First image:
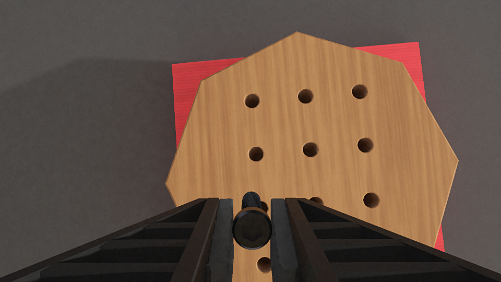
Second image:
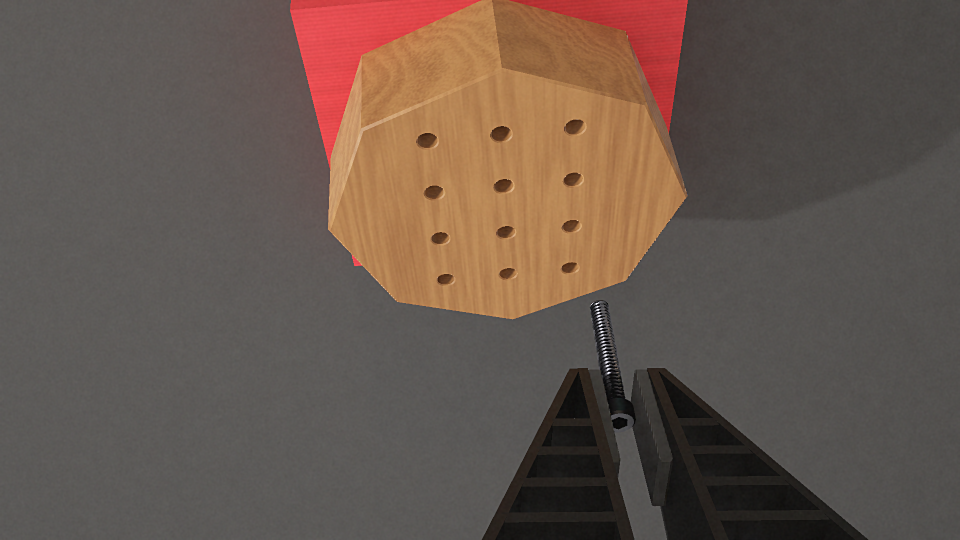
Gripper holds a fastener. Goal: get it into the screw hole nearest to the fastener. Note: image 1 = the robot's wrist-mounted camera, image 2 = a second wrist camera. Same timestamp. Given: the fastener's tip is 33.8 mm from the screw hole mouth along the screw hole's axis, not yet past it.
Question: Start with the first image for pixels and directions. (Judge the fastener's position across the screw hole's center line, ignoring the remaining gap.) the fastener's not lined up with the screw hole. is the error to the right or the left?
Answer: to the left
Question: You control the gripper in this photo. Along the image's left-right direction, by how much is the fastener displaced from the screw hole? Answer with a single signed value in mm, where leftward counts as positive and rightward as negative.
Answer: +0.7 mm
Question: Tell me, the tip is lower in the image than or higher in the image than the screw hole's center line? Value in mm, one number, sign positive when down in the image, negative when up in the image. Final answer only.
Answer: -2.4
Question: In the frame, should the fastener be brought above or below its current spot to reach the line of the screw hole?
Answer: Below
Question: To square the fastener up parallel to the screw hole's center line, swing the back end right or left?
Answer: Left
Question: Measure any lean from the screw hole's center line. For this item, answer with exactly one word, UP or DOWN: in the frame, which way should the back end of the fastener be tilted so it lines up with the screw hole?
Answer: UP
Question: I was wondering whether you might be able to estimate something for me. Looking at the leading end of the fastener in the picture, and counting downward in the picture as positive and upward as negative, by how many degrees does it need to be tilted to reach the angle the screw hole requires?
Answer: +9°
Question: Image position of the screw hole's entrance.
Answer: (260, 208)
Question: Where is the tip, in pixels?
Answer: (251, 200)
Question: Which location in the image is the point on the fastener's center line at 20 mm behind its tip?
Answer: (251, 217)
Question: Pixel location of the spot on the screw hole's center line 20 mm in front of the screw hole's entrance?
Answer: (257, 210)
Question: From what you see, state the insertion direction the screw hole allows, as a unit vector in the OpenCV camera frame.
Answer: [0.06, 0.12, 0.99]
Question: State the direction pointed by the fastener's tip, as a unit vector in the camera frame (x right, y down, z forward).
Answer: [0.00, -0.03, 1.00]
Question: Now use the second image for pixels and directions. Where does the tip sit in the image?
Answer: (599, 306)
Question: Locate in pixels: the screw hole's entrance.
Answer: (573, 180)
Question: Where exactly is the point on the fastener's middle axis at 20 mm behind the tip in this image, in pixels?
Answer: (611, 380)
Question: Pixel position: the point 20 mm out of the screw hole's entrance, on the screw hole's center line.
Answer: (586, 247)
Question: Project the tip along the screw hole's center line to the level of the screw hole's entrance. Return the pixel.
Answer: (575, 187)
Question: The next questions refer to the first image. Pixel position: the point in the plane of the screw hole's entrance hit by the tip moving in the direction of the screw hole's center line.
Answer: (257, 200)
